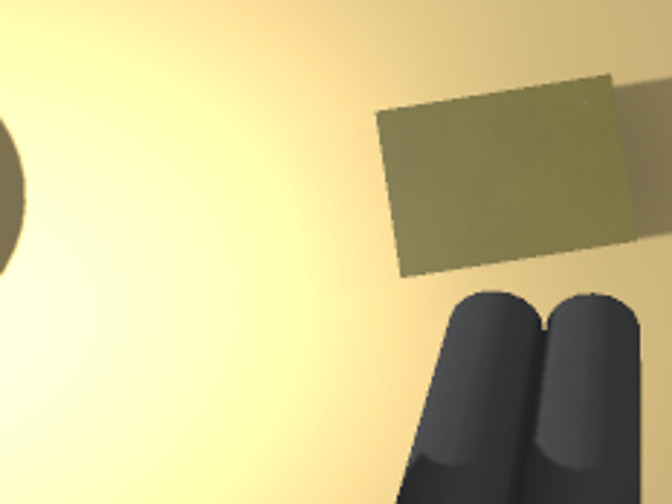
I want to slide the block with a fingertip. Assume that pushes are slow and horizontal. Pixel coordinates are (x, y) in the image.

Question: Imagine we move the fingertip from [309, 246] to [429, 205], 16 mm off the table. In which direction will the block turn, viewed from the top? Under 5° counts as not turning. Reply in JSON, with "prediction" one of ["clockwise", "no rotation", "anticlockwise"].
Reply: {"prediction": "no rotation"}

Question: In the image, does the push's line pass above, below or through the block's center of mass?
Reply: Through it

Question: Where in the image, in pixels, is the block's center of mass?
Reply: [512, 178]

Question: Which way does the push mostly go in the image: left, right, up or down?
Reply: right
